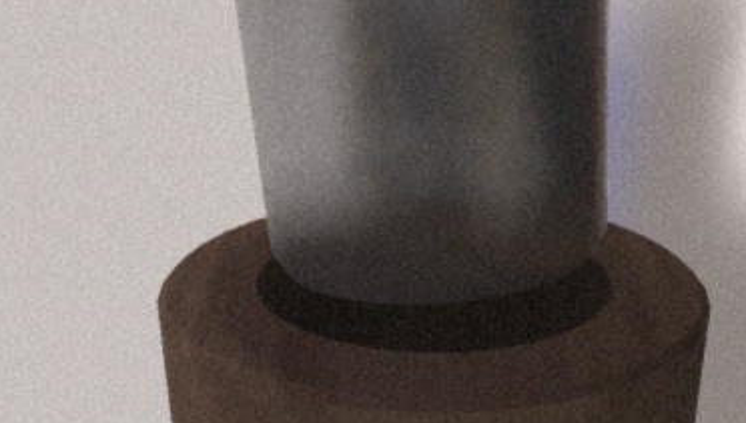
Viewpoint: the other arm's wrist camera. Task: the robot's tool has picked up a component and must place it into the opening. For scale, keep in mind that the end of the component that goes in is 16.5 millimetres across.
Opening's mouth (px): (434, 277)
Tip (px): (439, 242)
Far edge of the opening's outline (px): (435, 219)
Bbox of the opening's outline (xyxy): [256, 220, 612, 352]
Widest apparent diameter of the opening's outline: 356 px
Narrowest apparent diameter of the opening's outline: 132 px
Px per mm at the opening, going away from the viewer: 7.8
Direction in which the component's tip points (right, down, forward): [0.07, 0.86, 0.51]
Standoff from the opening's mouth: 0.7 mm
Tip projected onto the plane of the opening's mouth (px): (439, 256)
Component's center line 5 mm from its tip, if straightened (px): (440, 141)
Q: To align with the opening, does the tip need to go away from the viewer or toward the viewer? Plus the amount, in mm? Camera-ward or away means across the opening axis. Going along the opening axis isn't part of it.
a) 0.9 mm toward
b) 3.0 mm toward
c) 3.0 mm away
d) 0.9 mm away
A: b
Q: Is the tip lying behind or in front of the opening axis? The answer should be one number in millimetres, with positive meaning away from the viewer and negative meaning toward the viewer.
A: 3.0
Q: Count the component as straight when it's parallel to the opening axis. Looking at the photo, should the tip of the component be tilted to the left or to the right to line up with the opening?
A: To the left.
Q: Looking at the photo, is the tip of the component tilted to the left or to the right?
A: To the right.
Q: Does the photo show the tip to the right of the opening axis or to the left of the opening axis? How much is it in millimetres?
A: Right, 0.2 mm
